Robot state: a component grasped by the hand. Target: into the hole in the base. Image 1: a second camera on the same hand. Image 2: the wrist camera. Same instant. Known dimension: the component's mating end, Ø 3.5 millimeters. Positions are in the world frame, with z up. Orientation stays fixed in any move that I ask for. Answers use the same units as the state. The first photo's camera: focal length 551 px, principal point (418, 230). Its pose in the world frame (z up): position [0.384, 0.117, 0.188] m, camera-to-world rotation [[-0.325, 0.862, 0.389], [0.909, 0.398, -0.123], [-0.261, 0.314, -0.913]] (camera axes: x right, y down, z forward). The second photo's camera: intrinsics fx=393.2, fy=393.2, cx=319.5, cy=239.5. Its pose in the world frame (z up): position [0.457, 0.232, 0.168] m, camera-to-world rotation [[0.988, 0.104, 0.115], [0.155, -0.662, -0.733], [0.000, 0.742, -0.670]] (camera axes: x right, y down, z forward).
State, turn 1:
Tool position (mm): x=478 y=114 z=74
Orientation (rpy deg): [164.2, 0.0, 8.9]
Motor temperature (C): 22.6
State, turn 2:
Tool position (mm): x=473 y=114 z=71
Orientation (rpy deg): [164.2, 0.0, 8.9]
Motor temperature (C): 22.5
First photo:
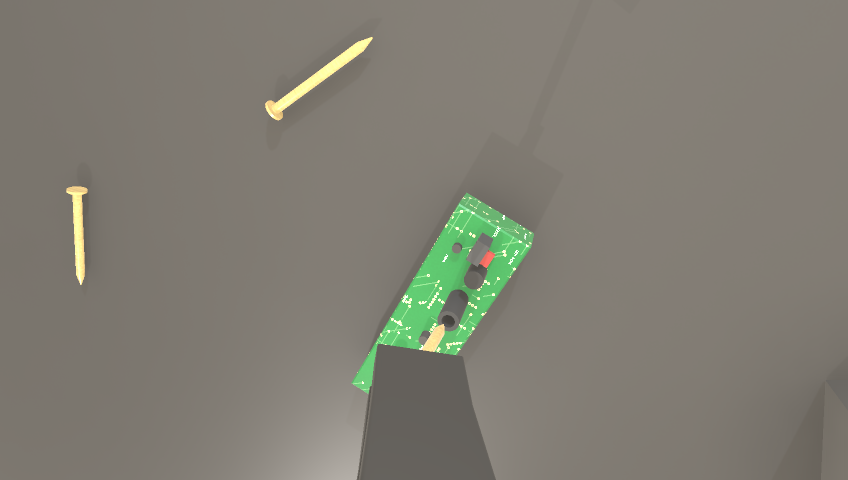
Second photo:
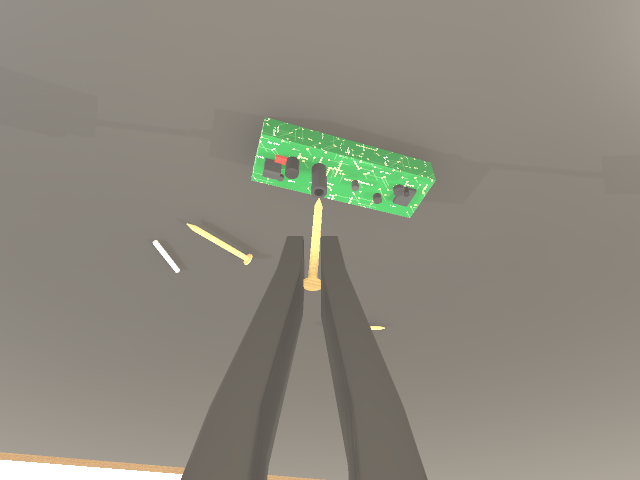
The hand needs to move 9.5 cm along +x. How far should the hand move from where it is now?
x=95 y=0 z=0
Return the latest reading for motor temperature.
22.5 C
